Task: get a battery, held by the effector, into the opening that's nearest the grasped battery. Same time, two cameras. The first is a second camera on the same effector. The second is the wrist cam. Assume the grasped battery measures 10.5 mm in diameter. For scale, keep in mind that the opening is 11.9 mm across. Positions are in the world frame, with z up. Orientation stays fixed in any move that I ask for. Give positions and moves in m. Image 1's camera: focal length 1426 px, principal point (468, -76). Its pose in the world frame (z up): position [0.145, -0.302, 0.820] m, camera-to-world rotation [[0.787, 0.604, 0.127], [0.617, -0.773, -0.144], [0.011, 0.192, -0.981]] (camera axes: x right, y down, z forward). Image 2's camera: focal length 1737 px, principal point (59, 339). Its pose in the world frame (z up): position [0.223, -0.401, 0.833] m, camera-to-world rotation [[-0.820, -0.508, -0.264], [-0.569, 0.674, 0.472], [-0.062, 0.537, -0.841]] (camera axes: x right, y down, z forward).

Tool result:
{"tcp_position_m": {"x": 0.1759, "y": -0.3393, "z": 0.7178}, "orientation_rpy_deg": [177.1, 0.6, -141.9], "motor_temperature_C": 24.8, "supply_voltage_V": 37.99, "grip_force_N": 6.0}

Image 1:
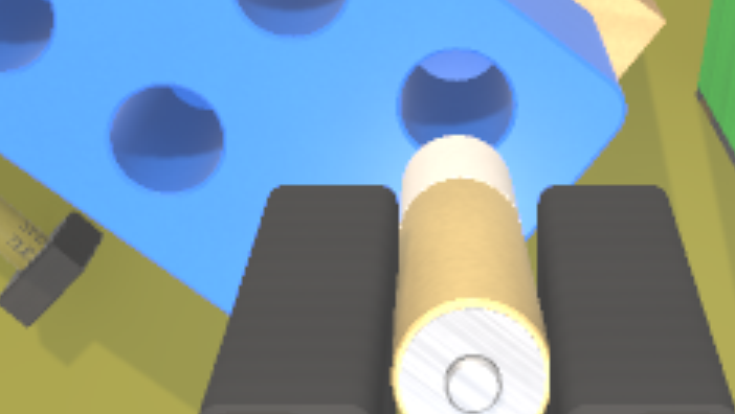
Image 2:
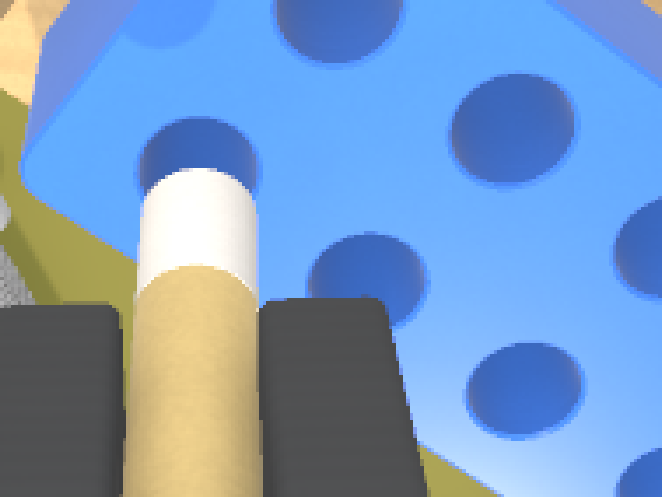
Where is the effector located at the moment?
{"x": 0.1759, "y": -0.3393, "z": 0.7178}
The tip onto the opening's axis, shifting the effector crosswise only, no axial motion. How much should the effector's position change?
{"x": -0.0020, "y": 0.0026, "z": 0.0000}
